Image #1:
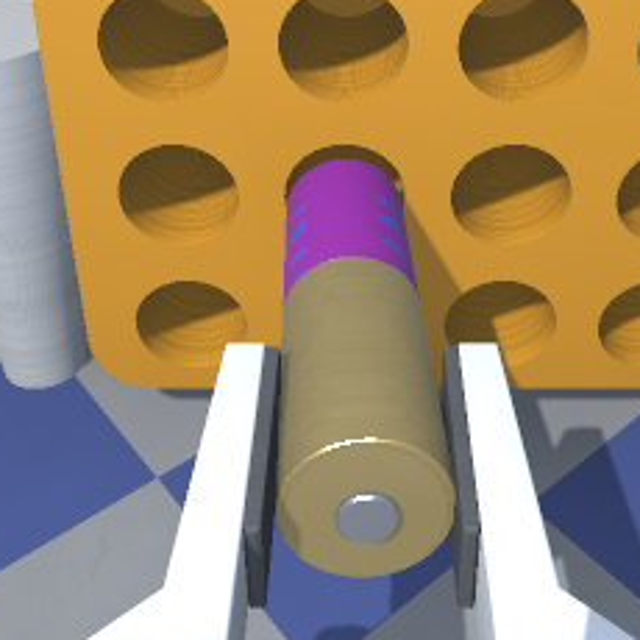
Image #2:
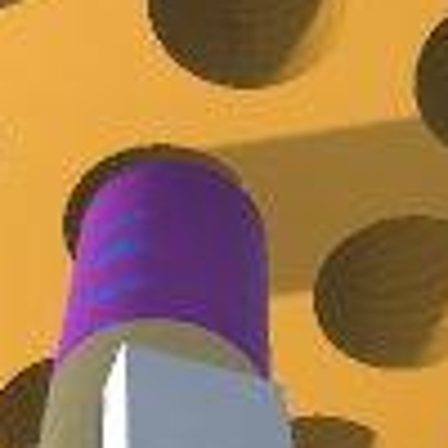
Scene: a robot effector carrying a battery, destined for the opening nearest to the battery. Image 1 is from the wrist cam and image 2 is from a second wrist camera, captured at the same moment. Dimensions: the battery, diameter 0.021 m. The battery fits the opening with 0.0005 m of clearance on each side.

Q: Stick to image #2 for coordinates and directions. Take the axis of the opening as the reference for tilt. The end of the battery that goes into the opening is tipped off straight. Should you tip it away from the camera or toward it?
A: toward
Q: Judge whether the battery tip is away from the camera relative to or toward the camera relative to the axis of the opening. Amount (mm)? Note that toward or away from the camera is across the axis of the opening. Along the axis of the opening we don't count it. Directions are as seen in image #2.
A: 0.6 mm away
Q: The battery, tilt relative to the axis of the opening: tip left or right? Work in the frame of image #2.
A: Right
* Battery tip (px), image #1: (344, 210)
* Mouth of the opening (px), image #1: (344, 196)
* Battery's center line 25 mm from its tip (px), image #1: (350, 289)
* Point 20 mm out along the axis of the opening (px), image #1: (342, 264)
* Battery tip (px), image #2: (173, 242)
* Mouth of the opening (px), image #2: (160, 227)
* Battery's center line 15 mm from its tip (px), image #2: (167, 314)
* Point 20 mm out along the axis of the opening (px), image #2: (162, 337)
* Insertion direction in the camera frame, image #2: [0.00, -0.46, 0.89]
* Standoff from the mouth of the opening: 2.2 mm
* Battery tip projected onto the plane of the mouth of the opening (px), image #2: (173, 231)
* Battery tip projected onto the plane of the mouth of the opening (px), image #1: (344, 203)
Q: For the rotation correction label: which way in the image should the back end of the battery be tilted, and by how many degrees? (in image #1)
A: Left, 3°
